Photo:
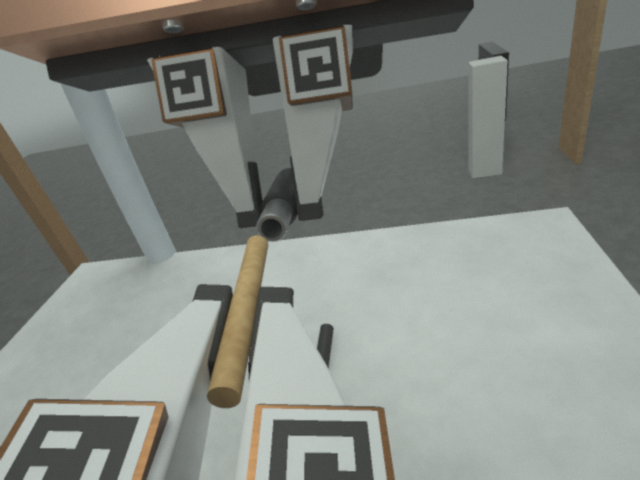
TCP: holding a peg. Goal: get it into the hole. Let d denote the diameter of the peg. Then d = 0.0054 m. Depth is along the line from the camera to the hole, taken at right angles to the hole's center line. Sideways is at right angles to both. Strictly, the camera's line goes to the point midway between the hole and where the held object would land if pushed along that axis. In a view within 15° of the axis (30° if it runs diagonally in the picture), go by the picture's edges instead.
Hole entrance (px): (271,228)
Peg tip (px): (257,244)
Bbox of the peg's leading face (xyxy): [247, 235, 268, 253]
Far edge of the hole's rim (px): (267,237)
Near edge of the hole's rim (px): (275,219)
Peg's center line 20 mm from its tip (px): (246,296)
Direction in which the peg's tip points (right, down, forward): [-0.01, -0.53, 0.85]
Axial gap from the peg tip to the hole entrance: 8 mm
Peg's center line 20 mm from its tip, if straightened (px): (239,285)
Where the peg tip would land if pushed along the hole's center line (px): (263,231)

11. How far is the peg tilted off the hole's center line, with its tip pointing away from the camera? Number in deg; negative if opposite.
-6

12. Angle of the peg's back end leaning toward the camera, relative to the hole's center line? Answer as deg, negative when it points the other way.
-6

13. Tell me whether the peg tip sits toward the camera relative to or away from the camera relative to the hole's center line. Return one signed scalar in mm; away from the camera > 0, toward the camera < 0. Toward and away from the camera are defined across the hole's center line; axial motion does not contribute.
+2

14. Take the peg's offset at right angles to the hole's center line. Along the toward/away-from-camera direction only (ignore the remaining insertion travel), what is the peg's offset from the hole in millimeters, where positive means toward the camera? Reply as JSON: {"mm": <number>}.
{"mm": -2}
